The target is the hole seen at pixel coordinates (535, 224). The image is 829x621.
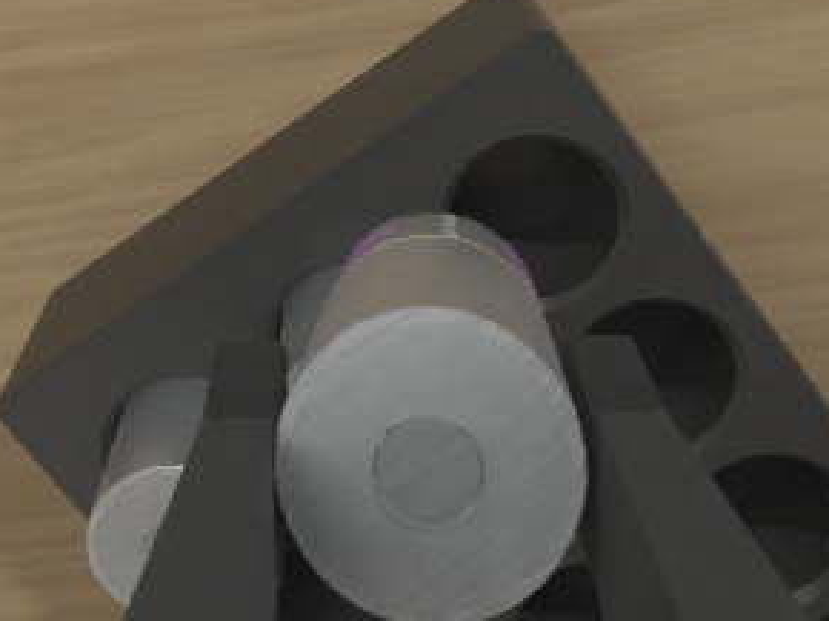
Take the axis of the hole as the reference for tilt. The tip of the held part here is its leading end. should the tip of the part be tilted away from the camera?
no
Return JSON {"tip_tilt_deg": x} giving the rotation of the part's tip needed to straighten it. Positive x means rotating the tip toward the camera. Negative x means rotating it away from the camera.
{"tip_tilt_deg": 15.9}
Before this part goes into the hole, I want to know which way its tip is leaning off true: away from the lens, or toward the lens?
Away from the lens
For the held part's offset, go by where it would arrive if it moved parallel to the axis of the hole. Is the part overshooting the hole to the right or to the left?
left
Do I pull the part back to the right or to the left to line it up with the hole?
right
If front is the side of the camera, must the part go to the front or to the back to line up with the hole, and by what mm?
To the back, 15 mm.
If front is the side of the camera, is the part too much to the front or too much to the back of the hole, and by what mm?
Too much to the front, 15 mm.
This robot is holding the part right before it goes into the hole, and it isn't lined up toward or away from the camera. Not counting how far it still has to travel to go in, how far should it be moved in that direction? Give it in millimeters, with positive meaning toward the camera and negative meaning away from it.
-15 mm
